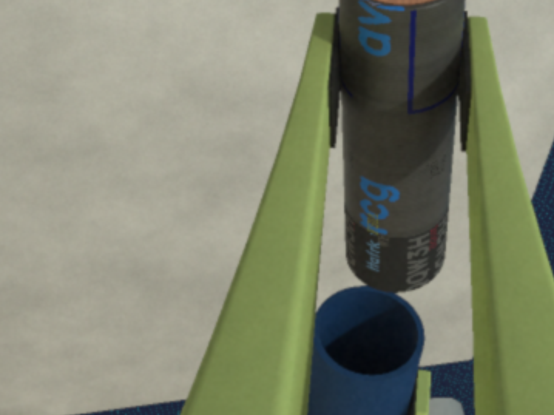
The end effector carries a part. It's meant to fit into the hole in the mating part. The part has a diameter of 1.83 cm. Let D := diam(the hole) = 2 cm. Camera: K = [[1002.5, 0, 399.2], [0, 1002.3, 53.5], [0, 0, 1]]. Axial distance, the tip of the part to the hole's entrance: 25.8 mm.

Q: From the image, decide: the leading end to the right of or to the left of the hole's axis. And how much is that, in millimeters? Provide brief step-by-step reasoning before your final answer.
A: Leading end at [395, 252], hole at [368, 331]
Gap along the axis ≈ 25.8 mm
Pushed straight in, it lands at [377, 336]
Its miss has a component of 9.8 px to the right
Scale that way ≈ 5.02 px/mm
Offset = 9.8 / 5.02 = 2.0 mm
Answer: Right, 2.0 mm
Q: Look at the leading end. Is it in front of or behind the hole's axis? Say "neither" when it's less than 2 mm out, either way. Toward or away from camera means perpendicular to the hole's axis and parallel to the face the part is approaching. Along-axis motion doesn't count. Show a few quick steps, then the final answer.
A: Leading end at [395, 252], hole at [368, 331]
Gap along the axis ≈ 25.8 mm
Pushed straight in, it lands at [377, 336]
Its miss has a component of 3.2 px toward the viewer
Scale that way ≈ 4.19 px/mm
Offset = 3.2 / 4.19 = 0.8 mm
Answer: neither
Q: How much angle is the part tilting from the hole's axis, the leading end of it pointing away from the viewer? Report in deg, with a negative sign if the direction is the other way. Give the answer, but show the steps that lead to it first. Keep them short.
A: If it were straight, the part would be seen about 41° from end-on
It's seen about 37° from end-on
Its back end leans 41 - 37 = 4° toward the viewer, so its leading end points away from the viewer
Answer: 4
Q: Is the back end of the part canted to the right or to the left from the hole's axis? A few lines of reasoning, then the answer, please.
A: Leading end at [395, 252]
50 mm back along its center line: [400, 47]
If it were straight, that would be at [440, 37]
The difference has a component of 36.8 px to the left
At about 6.61 px/mm, that's 36.8 / 6.61 = 5.6 mm
Its back end leans asin(5.6 / 50) = 6° that way, so its leading end points to the right
Answer: Left
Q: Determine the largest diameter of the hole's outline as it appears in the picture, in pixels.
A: 100 px
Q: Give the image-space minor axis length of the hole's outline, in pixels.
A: 83 px
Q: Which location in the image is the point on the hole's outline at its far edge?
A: [377, 292]
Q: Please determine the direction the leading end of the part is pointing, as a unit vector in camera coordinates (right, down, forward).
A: [-0.02, 0.75, 0.67]
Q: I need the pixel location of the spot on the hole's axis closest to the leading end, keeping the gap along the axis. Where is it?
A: [385, 246]
